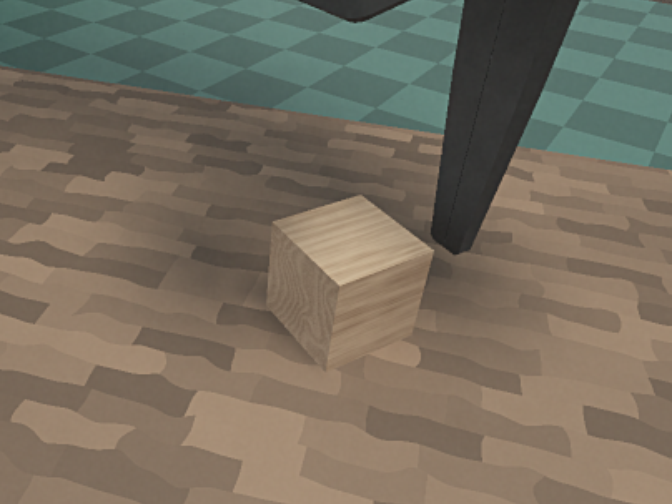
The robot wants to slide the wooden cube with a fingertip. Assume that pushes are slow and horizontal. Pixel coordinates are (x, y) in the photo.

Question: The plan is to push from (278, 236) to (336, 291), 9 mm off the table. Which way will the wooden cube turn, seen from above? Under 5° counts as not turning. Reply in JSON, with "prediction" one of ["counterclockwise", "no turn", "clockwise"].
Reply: {"prediction": "no turn"}
